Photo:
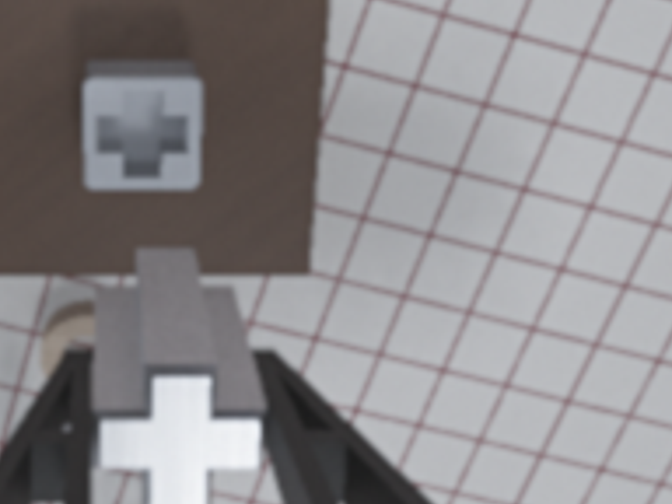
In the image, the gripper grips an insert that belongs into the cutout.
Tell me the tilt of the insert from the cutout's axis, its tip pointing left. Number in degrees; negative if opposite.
-0.1
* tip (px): (163, 307)
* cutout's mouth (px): (142, 135)
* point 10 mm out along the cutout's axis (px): (144, 148)
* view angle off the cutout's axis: 19.4 deg
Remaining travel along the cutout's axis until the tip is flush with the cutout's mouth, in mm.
Unclear at this size: probably 66 to 92 mm. A closer look would settle it.
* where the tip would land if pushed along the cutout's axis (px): (142, 135)
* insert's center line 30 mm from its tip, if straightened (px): (176, 415)
